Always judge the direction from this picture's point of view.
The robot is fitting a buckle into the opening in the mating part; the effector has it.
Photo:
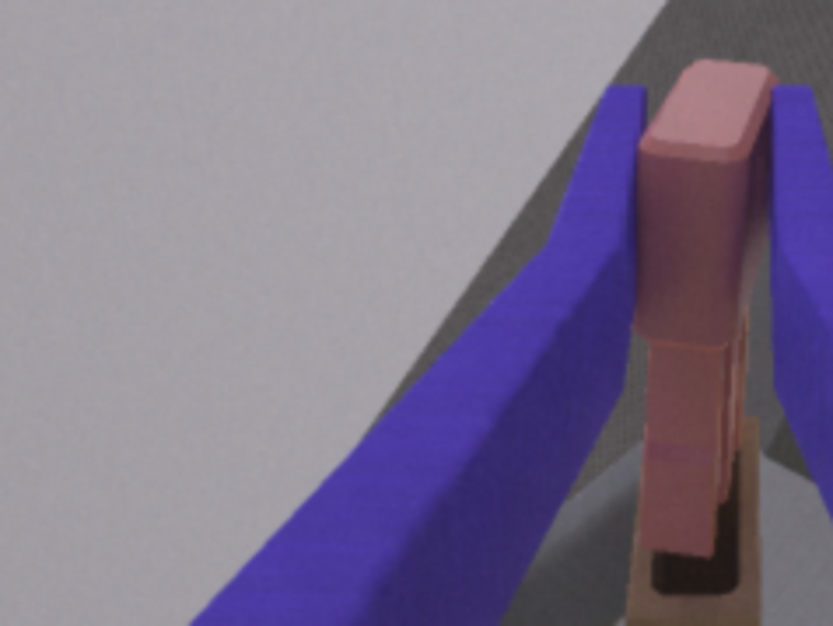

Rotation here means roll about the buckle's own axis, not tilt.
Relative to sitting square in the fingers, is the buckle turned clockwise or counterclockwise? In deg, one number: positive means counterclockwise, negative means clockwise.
-9.4

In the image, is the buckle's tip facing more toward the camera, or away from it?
away

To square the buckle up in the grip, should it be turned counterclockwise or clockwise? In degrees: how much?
counterclockwise, 9.4°
